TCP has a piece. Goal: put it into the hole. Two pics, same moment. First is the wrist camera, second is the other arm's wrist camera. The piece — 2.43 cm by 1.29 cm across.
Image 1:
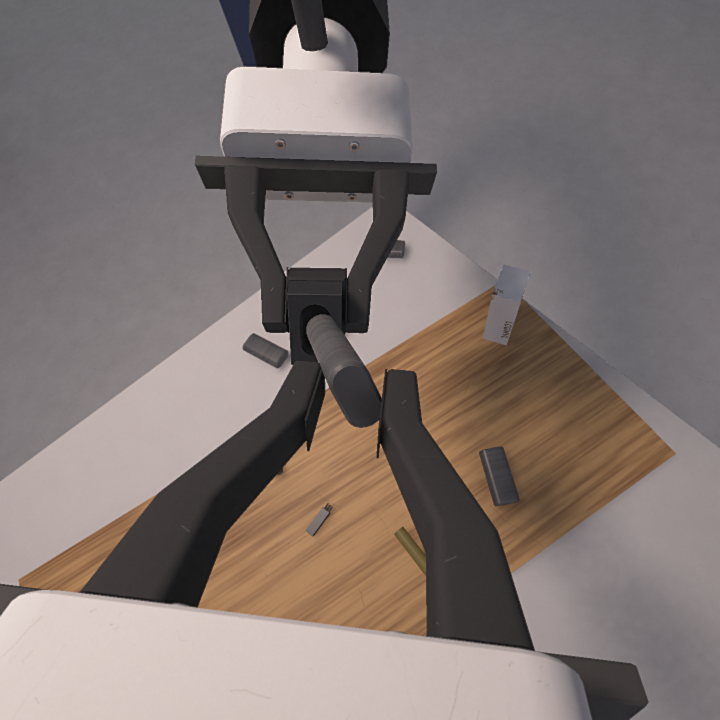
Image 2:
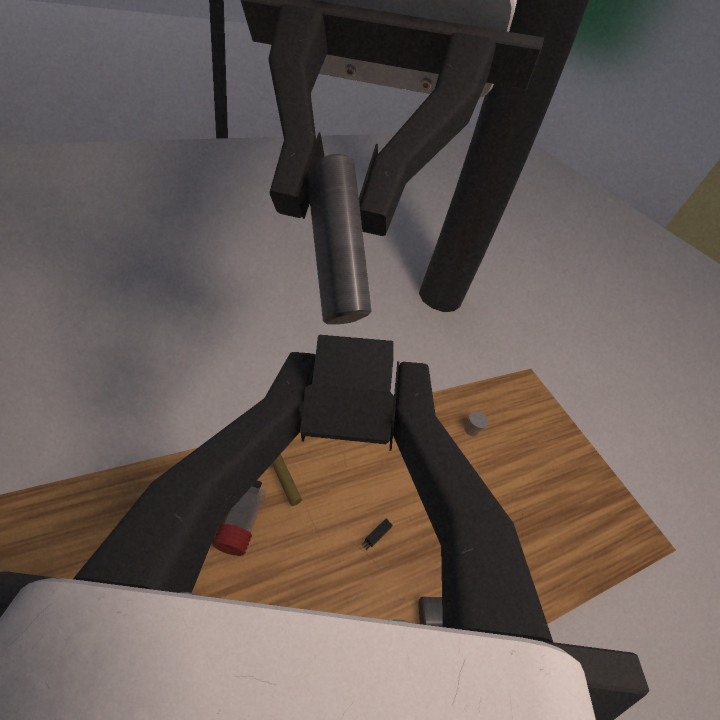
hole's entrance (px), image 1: [315, 331]
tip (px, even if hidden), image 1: [327, 340]
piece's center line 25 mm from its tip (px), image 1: [340, 364]
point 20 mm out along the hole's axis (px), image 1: [313, 354]
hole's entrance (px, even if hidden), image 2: [359, 348]
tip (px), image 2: [346, 319]
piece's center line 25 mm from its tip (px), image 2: [338, 246]
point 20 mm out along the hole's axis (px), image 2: [365, 291]
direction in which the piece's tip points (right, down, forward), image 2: [0.11, 0.99, -0.04]
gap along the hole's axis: 9.4 mm
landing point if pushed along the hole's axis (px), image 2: [343, 346]
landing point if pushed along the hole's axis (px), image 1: [328, 330]

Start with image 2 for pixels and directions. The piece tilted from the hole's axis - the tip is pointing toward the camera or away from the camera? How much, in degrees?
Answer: 7° away

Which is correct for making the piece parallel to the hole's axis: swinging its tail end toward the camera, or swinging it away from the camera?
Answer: away

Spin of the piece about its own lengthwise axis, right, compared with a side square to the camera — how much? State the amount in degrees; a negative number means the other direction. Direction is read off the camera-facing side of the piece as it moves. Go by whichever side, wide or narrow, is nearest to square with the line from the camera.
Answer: 19

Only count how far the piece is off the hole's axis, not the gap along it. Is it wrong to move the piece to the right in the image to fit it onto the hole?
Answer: No

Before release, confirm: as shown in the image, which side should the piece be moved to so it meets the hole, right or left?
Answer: Right

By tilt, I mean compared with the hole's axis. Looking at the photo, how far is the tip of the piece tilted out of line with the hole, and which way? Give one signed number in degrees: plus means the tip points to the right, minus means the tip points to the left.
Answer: 12°

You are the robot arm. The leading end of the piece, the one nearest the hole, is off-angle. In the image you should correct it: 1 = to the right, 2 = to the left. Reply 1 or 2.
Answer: 2

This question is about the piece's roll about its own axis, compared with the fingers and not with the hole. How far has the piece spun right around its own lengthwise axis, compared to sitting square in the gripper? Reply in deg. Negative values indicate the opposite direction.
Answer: 27

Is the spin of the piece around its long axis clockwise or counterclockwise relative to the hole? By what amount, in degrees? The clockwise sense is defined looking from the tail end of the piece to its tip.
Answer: 24° counterclockwise

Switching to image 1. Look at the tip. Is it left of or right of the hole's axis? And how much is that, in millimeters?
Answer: 5.4 mm right

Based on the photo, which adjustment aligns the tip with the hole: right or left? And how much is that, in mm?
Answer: 5.4 mm left
